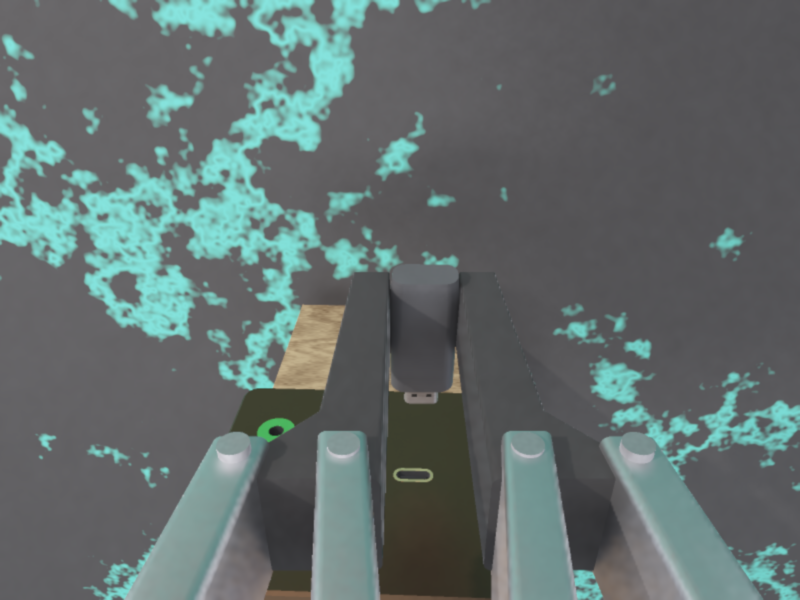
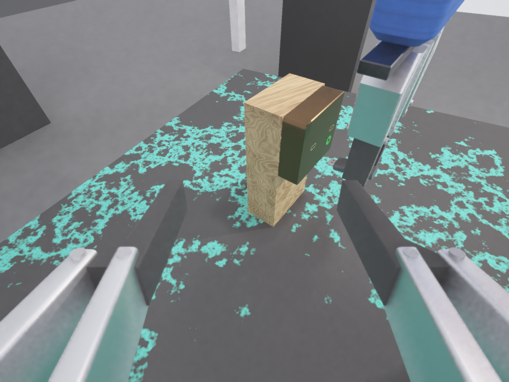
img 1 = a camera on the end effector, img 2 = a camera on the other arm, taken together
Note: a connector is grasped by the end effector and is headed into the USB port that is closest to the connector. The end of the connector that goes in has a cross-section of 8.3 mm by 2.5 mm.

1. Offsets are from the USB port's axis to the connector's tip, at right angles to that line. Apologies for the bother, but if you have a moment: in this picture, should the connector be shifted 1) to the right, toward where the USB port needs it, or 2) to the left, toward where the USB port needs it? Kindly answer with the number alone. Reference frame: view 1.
2
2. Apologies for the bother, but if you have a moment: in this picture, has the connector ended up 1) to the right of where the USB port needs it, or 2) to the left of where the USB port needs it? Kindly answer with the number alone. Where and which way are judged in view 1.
1
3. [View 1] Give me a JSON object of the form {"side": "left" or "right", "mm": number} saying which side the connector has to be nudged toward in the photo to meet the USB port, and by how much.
{"side": "left", "mm": 2}
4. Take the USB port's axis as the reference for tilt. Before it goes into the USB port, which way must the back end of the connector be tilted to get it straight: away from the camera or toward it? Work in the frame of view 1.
The back end must be tilted 11° away from the camera.
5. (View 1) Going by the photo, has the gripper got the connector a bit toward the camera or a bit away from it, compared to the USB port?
A bit away from the camera, 7 mm.
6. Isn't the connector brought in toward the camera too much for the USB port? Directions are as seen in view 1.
No
